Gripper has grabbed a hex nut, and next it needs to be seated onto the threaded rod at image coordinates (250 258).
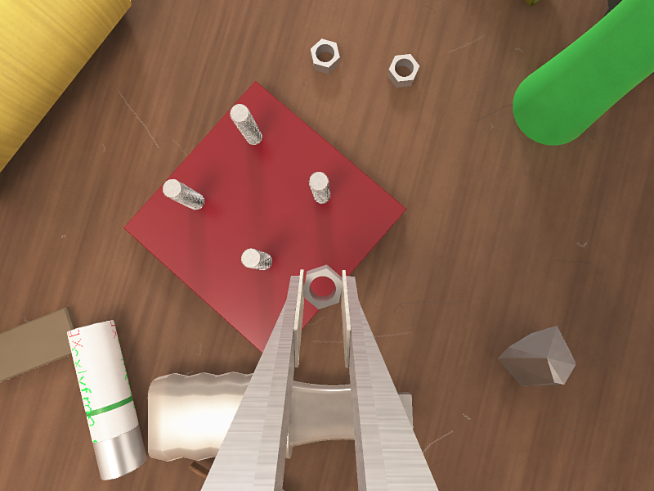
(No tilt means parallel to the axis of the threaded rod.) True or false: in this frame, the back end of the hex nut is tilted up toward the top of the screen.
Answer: False
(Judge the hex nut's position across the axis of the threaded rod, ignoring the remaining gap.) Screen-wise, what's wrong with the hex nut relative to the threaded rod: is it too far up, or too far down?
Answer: It's too far down on the screen.
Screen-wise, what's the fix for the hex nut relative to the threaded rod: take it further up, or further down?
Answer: Take it further up on the screen.
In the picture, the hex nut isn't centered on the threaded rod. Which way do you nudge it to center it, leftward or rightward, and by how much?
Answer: Leftward, 22 mm
